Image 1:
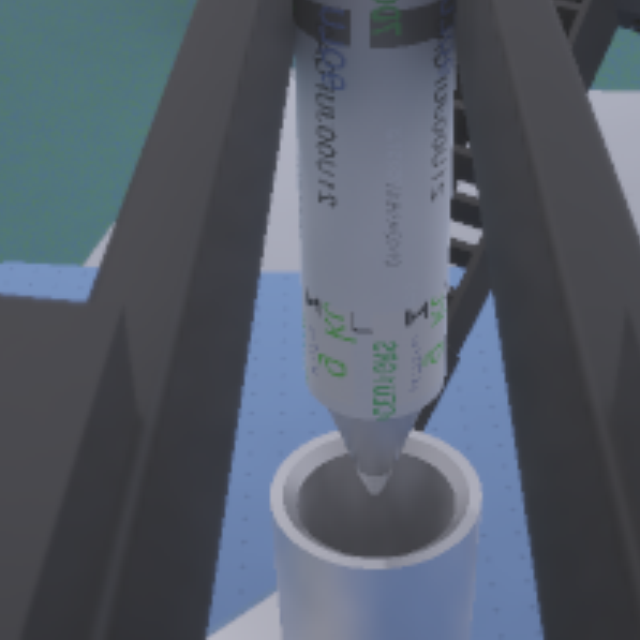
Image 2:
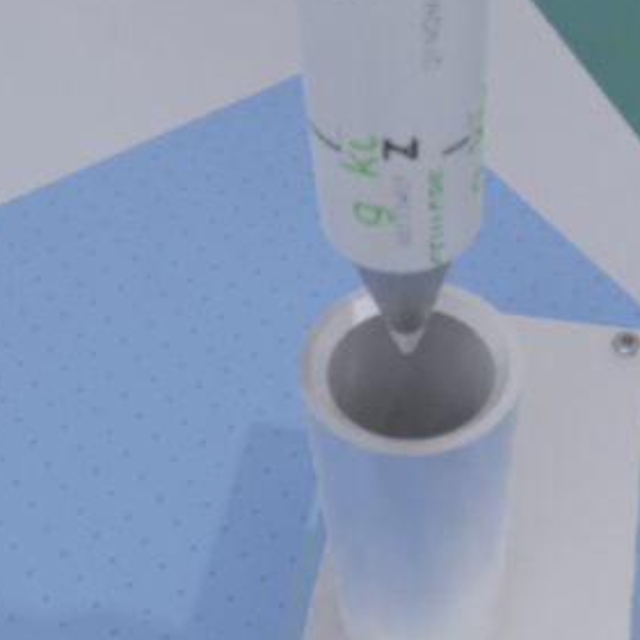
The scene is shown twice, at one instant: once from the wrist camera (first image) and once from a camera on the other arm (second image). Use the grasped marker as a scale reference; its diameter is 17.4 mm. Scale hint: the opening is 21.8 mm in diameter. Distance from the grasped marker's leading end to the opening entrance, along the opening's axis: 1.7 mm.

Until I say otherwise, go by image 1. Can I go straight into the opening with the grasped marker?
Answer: Yes. It's lined up and straight, so guide it straight in.
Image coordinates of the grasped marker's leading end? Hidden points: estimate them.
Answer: (374, 490)
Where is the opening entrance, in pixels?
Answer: (376, 493)
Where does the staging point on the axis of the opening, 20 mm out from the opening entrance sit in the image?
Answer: (376, 392)
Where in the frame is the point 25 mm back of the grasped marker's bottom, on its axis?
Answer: (374, 358)
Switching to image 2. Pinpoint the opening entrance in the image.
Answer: (411, 362)
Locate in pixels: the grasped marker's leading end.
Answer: (407, 347)
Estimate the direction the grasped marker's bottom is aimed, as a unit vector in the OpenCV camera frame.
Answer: [-0.03, 0.52, 0.85]
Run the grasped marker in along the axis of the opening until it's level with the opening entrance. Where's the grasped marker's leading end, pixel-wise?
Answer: (407, 356)
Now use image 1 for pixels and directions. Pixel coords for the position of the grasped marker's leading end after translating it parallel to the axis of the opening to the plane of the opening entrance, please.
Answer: (374, 498)
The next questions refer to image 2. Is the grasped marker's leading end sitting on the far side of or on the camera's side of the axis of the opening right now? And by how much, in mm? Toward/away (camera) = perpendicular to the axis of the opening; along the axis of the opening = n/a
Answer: 1.0 mm to the far side
